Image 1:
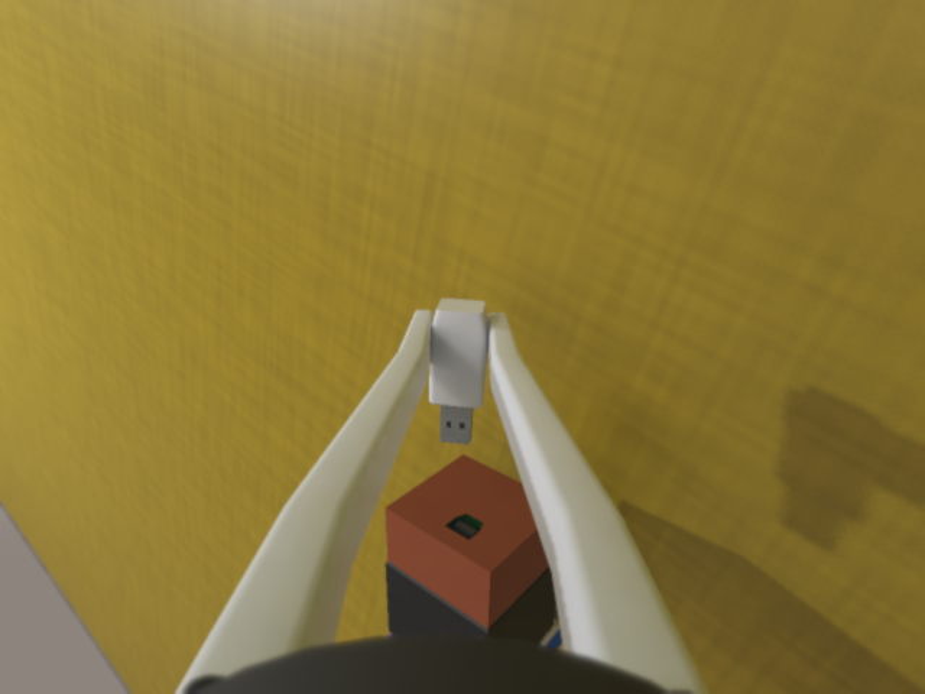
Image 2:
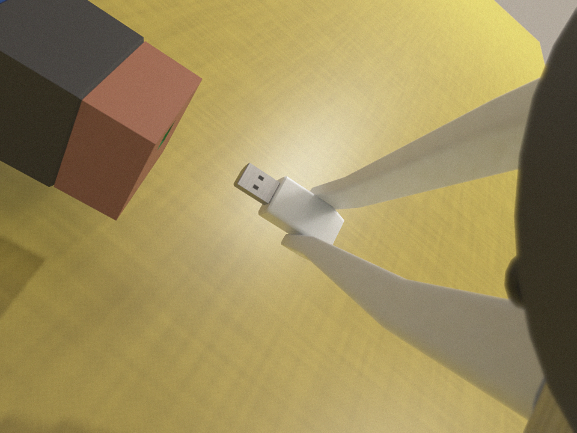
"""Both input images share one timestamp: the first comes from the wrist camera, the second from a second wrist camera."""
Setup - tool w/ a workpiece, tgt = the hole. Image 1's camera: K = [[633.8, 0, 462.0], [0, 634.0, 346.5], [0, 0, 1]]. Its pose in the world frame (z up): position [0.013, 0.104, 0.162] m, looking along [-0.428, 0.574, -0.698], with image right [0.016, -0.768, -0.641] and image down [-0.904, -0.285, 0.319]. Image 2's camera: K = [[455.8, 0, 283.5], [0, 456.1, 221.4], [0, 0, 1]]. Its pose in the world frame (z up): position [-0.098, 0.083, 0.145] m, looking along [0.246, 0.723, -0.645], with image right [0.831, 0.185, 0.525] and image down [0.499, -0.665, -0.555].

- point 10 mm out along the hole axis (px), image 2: (195, 154)
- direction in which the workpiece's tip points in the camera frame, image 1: [-0.03, 0.91, 0.41]
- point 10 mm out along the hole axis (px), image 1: (466, 496)
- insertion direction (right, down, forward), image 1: [-0.02, 0.90, 0.43]
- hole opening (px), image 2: (165, 136)
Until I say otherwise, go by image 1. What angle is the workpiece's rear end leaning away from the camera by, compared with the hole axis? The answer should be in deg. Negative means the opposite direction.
1.1
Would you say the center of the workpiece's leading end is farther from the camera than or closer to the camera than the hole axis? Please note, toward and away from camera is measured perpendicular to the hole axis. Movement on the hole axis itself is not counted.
farther
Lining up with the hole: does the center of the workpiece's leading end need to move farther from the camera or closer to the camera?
closer
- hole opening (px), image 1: (466, 525)
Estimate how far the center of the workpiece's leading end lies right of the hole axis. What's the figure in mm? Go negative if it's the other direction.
-3.0
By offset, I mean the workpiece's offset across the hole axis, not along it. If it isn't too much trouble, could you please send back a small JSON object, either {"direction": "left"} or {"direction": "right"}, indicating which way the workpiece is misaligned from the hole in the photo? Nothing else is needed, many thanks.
{"direction": "left"}
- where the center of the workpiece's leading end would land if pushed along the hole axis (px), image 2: (169, 131)
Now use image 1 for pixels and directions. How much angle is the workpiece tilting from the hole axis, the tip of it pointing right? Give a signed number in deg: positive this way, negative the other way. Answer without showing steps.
-1.0
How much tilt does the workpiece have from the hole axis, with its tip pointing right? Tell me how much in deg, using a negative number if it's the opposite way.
-1.0
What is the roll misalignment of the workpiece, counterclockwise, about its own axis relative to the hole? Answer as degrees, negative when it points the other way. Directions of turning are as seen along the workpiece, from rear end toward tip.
32.8
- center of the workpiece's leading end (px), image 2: (240, 175)
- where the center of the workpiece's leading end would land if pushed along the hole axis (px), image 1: (455, 510)
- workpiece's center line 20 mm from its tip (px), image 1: (459, 369)
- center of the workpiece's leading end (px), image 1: (456, 436)
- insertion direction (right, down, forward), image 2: [-0.83, -0.50, -0.25]
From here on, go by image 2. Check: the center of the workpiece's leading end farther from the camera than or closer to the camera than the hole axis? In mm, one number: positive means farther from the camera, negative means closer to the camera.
6.4
